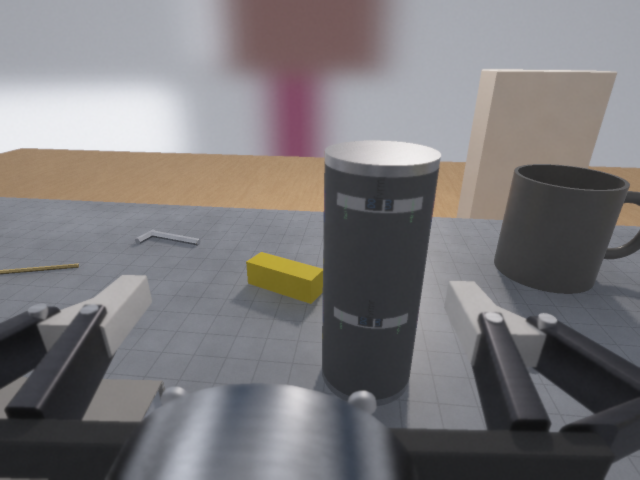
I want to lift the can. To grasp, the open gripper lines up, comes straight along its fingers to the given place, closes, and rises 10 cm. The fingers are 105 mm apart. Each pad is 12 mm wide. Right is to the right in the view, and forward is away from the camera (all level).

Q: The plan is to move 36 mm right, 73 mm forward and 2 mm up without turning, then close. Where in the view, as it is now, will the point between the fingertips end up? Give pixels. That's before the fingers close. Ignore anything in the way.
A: (373, 213)

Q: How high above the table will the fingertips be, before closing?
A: 99 mm

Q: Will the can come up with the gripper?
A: Yes

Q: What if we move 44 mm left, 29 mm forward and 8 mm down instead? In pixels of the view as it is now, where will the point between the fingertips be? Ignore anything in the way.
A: (199, 271)

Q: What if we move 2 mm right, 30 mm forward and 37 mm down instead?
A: (305, 326)
